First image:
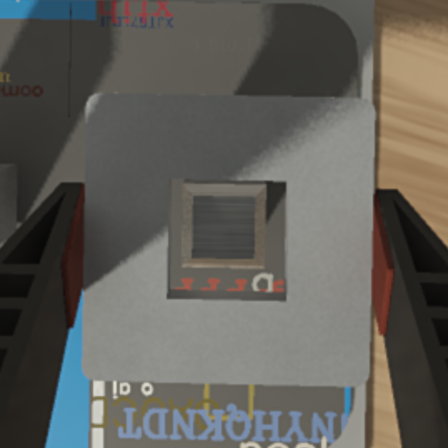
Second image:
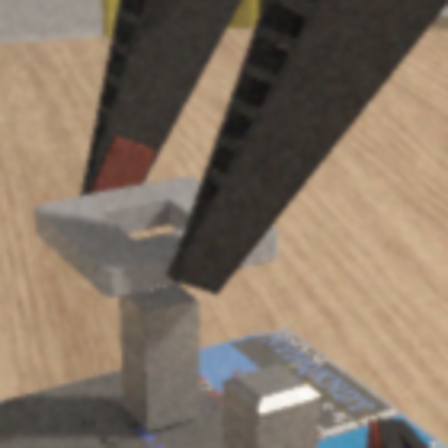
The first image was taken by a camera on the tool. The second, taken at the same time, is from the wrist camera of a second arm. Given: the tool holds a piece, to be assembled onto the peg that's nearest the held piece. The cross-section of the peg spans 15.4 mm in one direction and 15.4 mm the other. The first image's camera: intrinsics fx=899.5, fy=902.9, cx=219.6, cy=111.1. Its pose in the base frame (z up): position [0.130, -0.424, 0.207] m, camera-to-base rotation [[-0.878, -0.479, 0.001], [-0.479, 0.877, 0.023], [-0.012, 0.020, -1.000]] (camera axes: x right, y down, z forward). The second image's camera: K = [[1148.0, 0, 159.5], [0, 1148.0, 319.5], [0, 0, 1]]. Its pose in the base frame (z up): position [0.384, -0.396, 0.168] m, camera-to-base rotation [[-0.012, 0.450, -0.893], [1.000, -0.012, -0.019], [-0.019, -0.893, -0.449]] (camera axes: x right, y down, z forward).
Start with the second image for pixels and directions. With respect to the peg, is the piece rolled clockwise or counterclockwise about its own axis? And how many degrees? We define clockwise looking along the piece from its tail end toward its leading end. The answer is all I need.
0°
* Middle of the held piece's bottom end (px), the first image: (228,233)
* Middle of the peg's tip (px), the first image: (223,227)
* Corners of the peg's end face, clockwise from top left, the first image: (192,195), (255,196), (254,259), (191,258)
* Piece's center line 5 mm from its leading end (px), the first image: (227,238)
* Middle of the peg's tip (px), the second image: (158,288)
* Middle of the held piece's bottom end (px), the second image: (153,245)
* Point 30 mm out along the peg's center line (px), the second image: (155,175)
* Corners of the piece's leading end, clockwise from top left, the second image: (32,231), (191,200), (282,259), (107,300)
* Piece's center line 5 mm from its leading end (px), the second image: (152,226)
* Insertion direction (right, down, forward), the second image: [0.02, 0.89, 0.45]
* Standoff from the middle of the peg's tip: 11.6 mm
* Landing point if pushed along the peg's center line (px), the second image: (154,287)
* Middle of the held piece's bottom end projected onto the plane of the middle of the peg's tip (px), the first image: (228,223)
